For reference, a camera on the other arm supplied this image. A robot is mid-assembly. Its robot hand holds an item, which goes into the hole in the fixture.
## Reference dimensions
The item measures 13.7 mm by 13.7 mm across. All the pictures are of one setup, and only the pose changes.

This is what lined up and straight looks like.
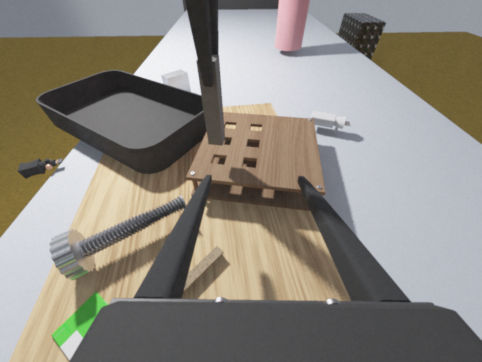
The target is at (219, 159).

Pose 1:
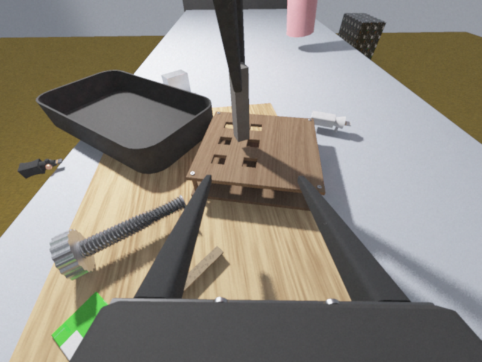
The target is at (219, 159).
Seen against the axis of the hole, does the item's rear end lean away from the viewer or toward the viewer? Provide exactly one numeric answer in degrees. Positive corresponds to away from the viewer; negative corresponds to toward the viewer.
-1
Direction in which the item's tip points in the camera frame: [0.04, 0.66, 0.75]

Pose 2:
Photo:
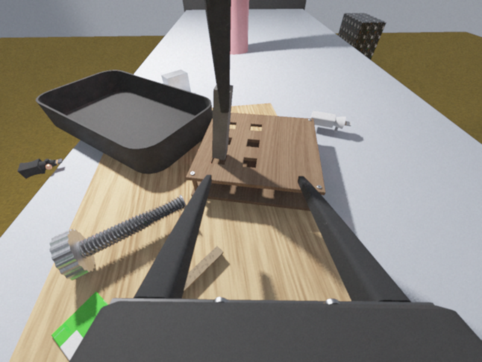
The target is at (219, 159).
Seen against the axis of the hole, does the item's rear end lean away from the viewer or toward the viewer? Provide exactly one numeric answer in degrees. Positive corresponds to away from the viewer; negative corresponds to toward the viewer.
-2
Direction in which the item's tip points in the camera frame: [-0.12, 0.65, 0.75]

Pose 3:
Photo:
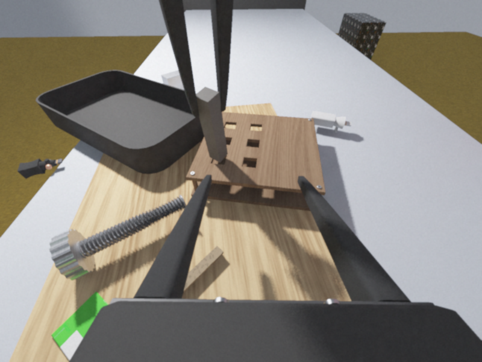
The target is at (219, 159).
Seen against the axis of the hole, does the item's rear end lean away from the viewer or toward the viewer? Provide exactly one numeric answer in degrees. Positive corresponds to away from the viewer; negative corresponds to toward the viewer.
-10
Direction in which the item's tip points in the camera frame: [0.03, 0.53, 0.85]

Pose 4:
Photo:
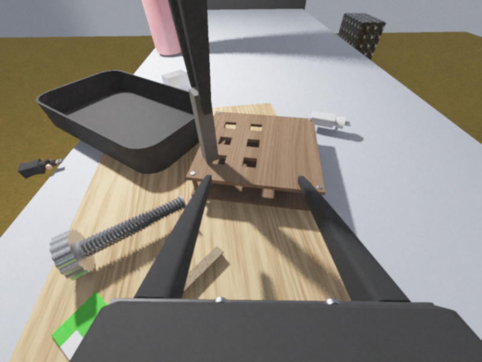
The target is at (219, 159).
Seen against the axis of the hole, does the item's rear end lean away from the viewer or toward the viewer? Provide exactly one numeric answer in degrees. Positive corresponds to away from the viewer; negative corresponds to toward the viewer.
-2
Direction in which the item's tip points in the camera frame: [0.01, 0.65, 0.76]

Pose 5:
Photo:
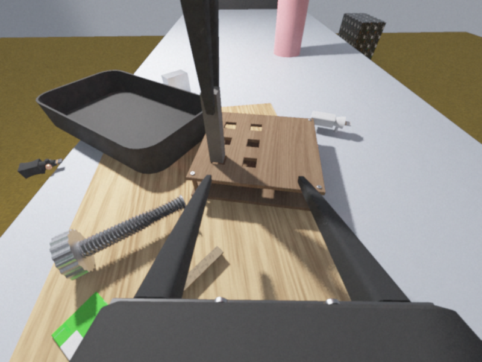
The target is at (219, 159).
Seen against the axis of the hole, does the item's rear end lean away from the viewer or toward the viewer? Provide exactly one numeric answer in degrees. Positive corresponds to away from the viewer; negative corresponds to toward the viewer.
0
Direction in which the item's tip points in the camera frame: [0.00, 0.67, 0.74]

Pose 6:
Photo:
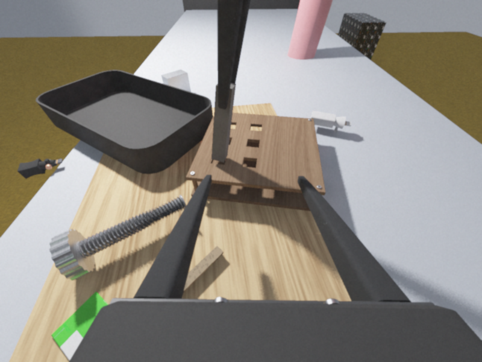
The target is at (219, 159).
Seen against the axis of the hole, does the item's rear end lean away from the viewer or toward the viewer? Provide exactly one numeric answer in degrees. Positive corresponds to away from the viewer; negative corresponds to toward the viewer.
4
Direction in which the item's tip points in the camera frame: [-0.14, 0.73, 0.66]

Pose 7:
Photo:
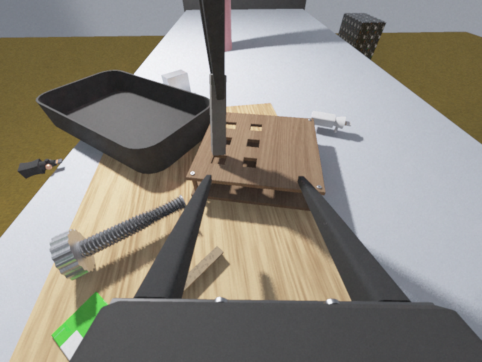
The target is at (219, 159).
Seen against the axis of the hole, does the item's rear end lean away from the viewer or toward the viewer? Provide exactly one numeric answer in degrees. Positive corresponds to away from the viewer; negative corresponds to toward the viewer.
17
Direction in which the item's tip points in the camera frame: [-0.05, 0.87, 0.50]
